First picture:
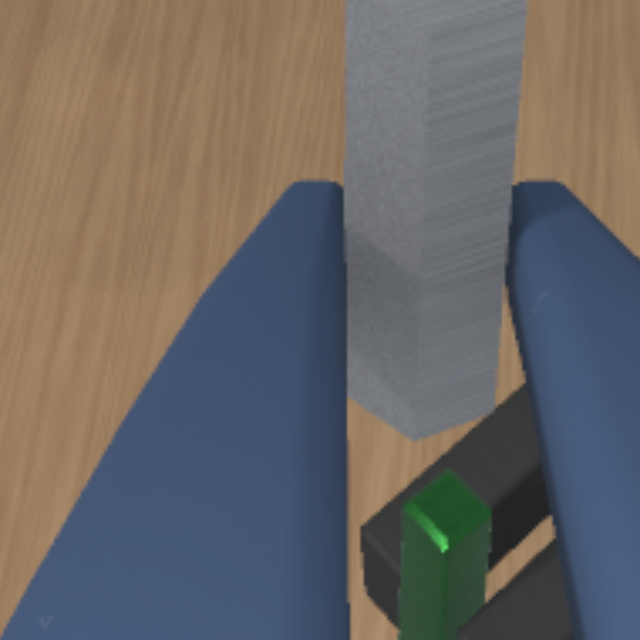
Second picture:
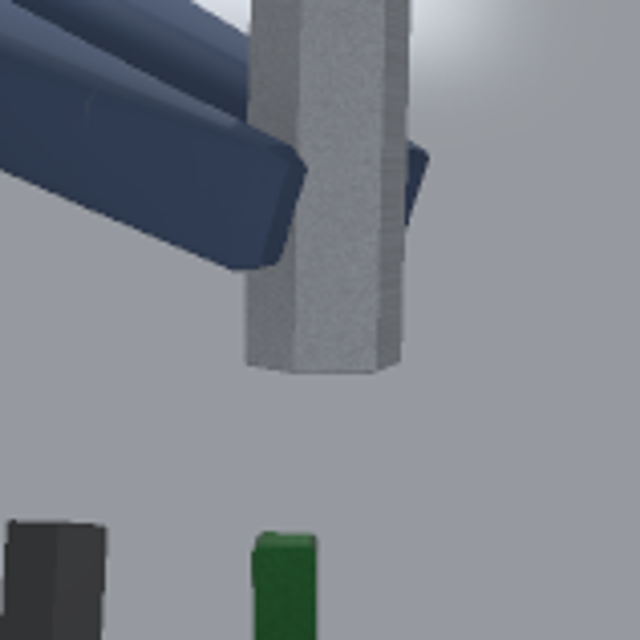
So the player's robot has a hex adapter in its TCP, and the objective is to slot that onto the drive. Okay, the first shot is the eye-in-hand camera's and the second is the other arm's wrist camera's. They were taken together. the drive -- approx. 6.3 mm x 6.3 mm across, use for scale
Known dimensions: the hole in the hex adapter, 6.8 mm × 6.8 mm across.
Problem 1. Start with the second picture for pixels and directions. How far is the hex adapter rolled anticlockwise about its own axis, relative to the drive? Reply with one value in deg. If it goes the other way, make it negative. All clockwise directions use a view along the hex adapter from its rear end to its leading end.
-18.7
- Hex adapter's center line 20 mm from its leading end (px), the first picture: [429, 218]
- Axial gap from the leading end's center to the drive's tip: 17.5 mm
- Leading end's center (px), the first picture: [422, 368]
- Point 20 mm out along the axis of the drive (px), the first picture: [456, 372]
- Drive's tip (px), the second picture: [285, 538]
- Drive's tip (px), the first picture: [447, 504]
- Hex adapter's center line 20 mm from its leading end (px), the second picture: [327, 159]
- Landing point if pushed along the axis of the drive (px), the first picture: [417, 482]
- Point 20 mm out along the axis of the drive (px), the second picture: [287, 339]
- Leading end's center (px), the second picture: [323, 364]
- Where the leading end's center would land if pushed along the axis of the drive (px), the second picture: [321, 537]
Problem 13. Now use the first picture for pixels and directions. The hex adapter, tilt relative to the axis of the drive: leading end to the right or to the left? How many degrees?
0.0 deg
